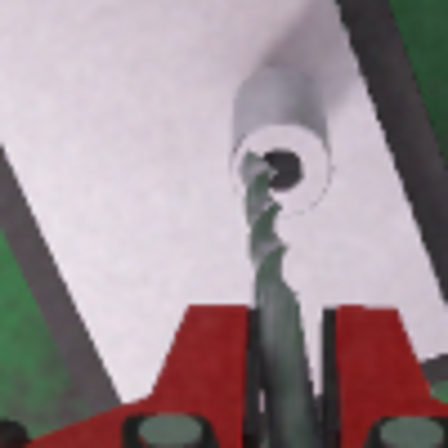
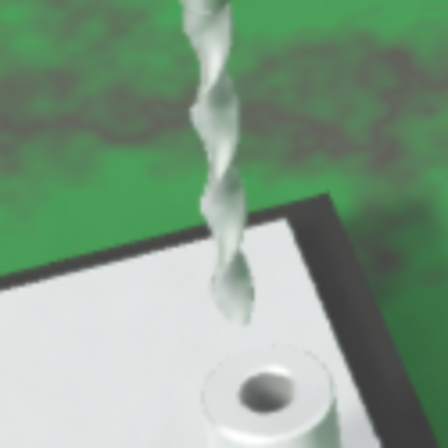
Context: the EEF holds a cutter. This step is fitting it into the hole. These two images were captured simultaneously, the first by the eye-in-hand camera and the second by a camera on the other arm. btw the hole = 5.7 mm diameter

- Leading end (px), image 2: x=233, y=312
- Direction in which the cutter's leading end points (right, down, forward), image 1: [-0.10, -0.29, 0.95]
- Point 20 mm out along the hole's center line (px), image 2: x=244, y=243
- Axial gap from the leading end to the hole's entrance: 7.0 mm
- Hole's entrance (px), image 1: x=281, y=170
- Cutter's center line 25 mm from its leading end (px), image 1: x=269, y=249
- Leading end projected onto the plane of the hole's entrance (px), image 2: x=241, y=362
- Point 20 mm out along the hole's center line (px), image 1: x=283, y=236
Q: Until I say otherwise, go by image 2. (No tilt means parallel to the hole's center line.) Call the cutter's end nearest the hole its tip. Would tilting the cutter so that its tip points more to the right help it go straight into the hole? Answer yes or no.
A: yes
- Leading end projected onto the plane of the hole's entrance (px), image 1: x=257, y=142
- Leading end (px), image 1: x=257, y=163
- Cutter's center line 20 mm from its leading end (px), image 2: x=219, y=159
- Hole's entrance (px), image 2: x=267, y=390
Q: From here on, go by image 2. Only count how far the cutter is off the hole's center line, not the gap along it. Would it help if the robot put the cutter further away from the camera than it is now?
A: No
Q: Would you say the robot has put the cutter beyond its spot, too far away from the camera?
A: Yes
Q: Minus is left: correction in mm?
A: 2.1 mm
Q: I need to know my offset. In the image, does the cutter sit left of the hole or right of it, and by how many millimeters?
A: Left of it, 2.1 mm
